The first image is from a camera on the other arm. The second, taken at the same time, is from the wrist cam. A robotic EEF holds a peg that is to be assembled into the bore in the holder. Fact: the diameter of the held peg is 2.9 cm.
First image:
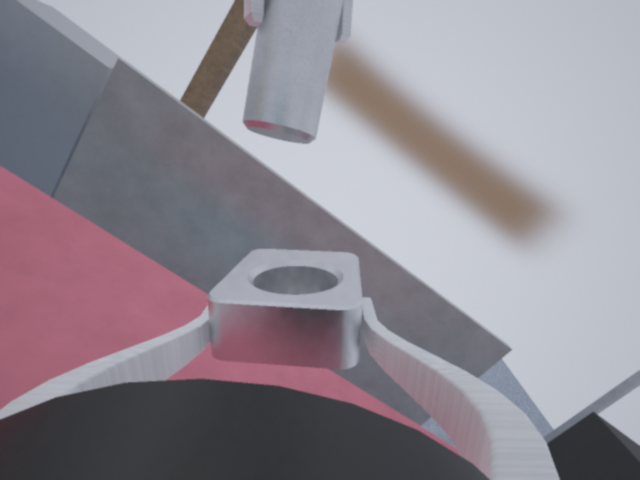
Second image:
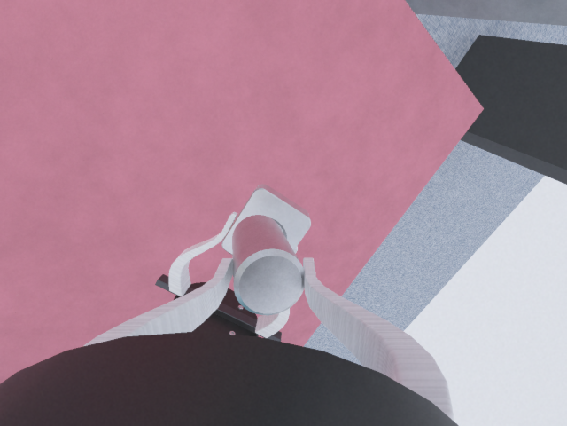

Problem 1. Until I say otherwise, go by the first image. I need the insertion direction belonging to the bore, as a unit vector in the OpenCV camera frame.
[-0.02, 0.97, 0.25]

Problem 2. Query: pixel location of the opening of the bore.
(296,274)

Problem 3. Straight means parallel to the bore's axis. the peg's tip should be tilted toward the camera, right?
no

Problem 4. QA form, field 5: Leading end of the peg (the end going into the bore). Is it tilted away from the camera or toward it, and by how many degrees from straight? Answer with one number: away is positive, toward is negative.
-4.6°

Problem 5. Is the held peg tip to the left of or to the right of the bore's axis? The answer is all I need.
Left

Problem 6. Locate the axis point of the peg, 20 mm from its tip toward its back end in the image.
(288,82)

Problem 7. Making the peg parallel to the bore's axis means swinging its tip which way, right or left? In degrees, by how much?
11.0° right

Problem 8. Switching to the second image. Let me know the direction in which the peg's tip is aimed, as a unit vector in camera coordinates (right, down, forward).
[-0.18, -0.24, 0.95]

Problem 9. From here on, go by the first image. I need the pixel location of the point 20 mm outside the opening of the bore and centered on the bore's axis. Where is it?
(296,223)

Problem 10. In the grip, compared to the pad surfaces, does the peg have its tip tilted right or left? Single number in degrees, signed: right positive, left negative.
-11.9

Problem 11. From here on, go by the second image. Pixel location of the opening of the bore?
(263,239)

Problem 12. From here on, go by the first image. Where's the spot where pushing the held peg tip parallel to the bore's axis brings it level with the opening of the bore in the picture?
(280,260)

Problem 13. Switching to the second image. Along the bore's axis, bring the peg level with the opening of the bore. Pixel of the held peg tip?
(264,215)

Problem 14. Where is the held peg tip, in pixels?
(257,238)

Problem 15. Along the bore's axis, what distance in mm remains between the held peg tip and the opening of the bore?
51.3 mm

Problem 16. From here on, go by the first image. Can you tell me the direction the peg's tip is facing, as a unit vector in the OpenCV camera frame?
[-0.20, 0.97, 0.15]

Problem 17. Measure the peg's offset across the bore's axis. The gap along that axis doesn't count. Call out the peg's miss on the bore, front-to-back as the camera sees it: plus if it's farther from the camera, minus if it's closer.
+18.1 mm

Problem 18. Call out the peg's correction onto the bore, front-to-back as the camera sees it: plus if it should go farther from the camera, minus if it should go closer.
-18.1 mm

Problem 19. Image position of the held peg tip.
(278,136)

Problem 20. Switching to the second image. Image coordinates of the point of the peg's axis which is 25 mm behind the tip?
(261,254)

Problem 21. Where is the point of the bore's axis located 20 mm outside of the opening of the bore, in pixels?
(261,248)
